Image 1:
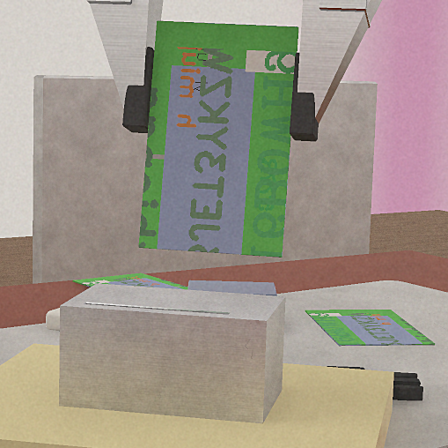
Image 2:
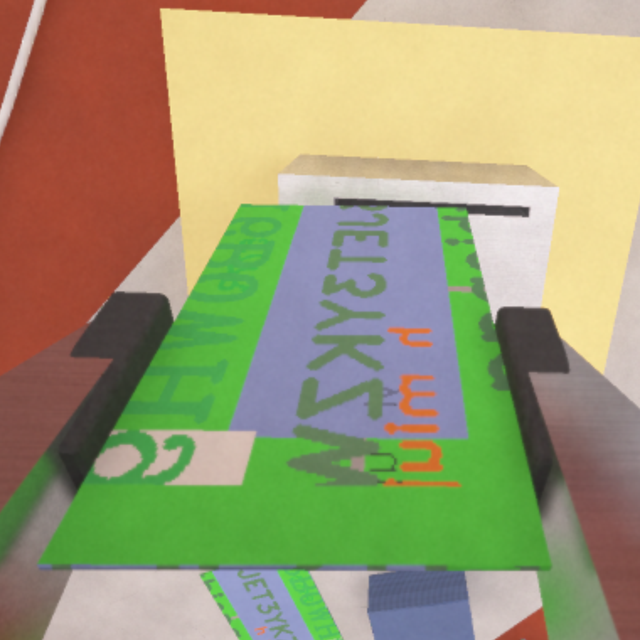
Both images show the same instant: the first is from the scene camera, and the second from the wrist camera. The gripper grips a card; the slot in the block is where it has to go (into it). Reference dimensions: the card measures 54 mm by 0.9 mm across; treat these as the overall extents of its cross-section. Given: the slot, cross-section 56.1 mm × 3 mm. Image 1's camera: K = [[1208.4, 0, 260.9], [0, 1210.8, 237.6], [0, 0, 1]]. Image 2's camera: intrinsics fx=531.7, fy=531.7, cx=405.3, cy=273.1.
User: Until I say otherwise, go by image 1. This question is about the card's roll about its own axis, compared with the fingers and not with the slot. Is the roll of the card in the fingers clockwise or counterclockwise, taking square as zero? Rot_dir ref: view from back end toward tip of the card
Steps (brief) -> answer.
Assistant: Across its tip, its midline runs from [142, 247] to [278, 257]
Square in the fingers, that would run from [142, 248] to [277, 257]
So it's rolled about 2° counterclockwise
Final answer: counterclockwise
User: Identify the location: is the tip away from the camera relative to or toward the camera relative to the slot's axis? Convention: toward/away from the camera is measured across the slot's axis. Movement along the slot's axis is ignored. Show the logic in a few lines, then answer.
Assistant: Image 1: tip at [209, 252], slot at [156, 308]
Image 2: tip at [354, 207], slot at [432, 208]
Let g be the gap along the axis, d the offset away from image 1's camera, and s the offset to the right in image 1
s ≈ 19.5 mm
In image 1 it looks 20.9 mm out along the axis: 0.98 g + 0.21 d = 20.9
In image 2 it looks -5.9 mm out along the axis: 0.25 g + 0.96 d - 0.13 s = -5.9
Solving: g = 23.4 mm, d = -9.6 mm
Final answer: toward
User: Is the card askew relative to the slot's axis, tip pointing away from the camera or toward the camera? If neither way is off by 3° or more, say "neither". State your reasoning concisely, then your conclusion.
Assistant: If it were straight, the card would be seen about 80° from end-on
It's seen about 93° from end-on
Its back end leans 93 - 80 = 13° away from the camera, so its tip points toward the camera
Final answer: toward
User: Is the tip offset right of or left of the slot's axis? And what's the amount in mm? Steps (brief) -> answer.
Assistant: Tip at [209, 252], slot at [156, 308]
Gap along the axis ≈ 23.6 mm
Pushed straight in, it lands at [207, 314]
Its miss has a component of 51.8 px right
Scale that way ≈ 2.66 px/mm
Offset = 51.8 / 2.66 = 19.5 mm
Final answer: right, 19.5 mm
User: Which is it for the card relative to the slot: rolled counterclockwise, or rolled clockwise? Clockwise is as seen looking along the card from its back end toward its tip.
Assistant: counterclockwise
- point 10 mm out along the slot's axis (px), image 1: [156, 282]
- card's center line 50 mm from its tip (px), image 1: [220, 118]
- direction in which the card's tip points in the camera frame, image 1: [-0.07, 1.00, -0.06]
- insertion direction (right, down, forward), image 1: [-0.04, 0.99, 0.15]
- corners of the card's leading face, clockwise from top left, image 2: [246, 203], [460, 207], [460, 211], [247, 207]
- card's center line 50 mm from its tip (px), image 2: [332, 344]
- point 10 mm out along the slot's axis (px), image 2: [435, 216]
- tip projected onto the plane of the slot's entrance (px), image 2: [359, 187]
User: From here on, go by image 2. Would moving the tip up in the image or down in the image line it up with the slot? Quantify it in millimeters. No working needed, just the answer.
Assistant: down, 6.0 mm
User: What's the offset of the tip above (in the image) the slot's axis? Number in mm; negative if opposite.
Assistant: 6.0
